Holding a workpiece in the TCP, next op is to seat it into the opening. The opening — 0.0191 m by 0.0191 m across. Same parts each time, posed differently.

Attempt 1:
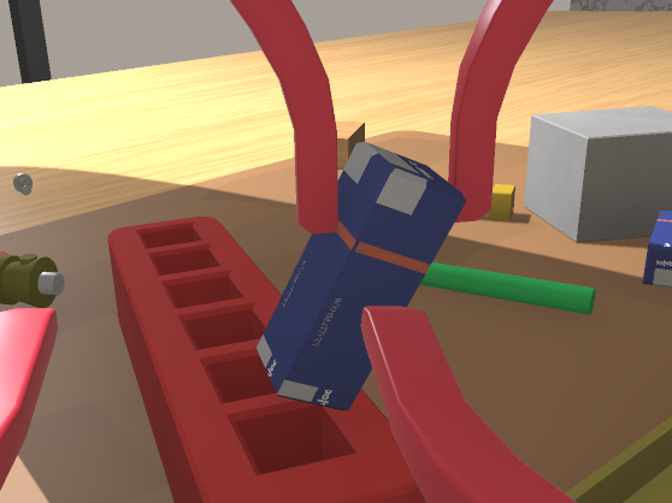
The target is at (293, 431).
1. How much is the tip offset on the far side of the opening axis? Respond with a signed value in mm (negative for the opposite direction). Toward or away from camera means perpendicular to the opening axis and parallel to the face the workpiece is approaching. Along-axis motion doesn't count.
3.2
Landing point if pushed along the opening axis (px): (300, 422)

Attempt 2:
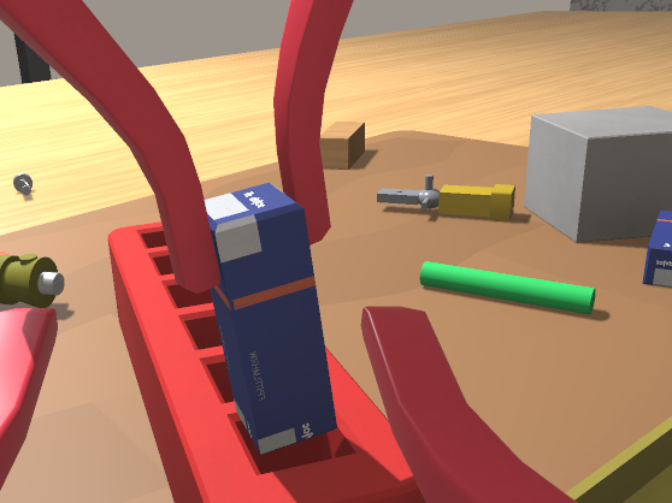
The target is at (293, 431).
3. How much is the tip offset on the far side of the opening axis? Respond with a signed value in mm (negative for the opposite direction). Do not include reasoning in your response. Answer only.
1.4
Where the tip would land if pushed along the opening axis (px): (286, 427)

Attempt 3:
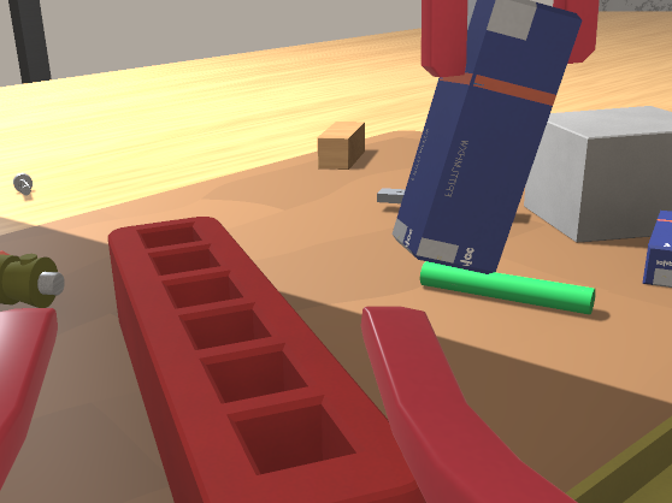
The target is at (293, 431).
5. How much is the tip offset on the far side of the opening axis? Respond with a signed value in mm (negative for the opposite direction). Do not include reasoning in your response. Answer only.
14.0
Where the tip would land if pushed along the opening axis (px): (434, 398)

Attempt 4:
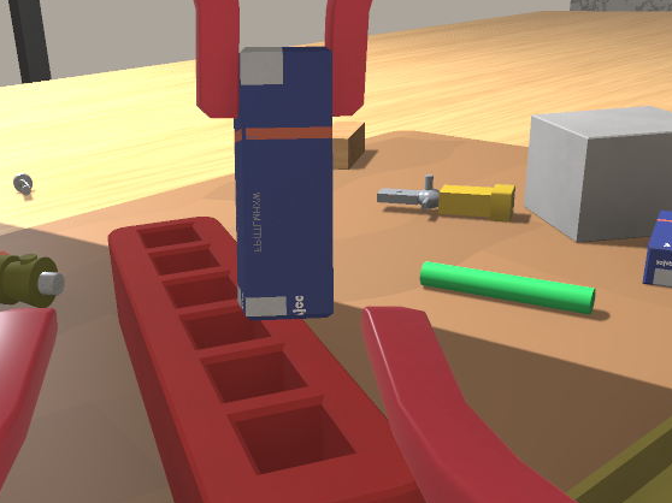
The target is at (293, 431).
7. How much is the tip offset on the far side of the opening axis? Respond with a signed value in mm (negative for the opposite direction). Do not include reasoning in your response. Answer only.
2.0
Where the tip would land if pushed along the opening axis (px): (288, 426)

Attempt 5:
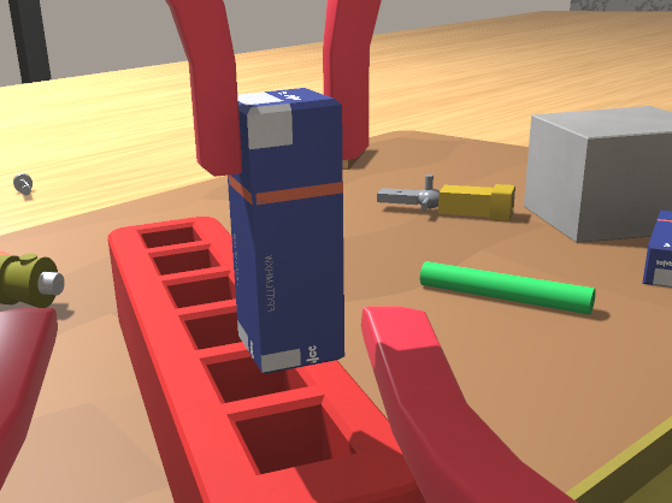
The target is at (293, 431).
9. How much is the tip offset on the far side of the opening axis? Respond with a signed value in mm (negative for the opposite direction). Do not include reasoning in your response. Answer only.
0.0
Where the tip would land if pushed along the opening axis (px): (293, 431)

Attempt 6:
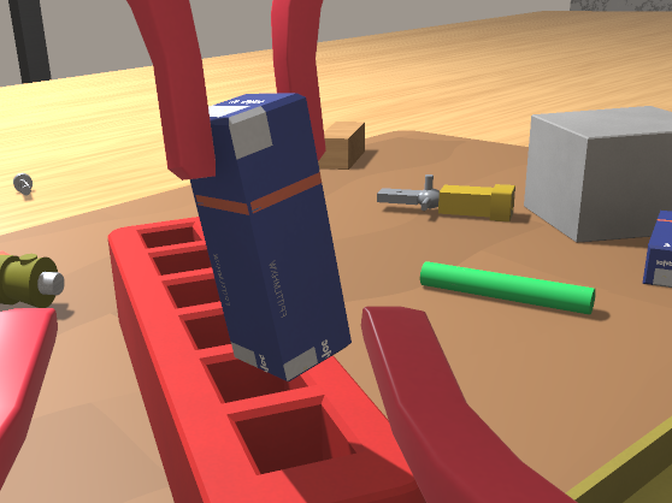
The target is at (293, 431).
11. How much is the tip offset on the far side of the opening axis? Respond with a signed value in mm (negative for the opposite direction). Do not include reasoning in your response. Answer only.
-1.8
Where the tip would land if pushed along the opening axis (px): (296, 436)
